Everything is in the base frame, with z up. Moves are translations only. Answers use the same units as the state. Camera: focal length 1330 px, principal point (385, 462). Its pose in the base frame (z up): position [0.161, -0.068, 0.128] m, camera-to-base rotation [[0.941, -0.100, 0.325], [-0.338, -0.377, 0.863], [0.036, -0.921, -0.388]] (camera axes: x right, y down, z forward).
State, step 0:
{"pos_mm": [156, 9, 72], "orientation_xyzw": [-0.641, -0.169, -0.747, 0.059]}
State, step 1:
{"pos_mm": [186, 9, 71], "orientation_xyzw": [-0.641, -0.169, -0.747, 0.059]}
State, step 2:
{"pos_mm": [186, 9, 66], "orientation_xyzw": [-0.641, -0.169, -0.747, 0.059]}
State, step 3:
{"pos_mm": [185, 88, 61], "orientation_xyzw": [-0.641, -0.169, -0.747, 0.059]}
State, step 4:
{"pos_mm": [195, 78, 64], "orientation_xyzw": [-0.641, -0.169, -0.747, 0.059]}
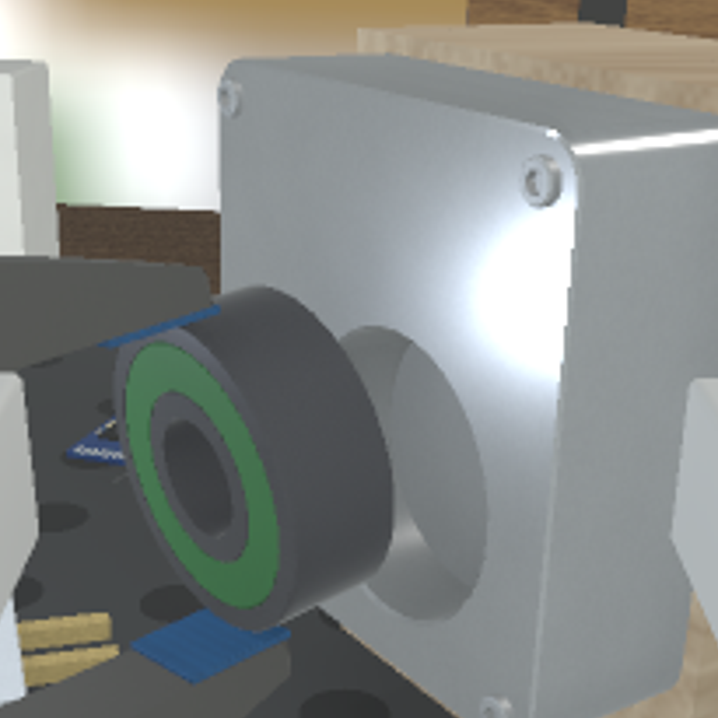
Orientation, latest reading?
[-0.641, -0.169, -0.747, 0.059]

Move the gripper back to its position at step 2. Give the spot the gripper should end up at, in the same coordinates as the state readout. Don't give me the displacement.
[186, 9, 66]

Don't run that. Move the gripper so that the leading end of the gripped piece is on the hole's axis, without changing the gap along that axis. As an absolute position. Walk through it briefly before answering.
Now at [195, 78, 64]
Move by [0, 1, -9]
x: 195 + 0 = 195
y: 78 + 1 = 79
z: 64 - 9 = 55
=> [195, 79, 55]
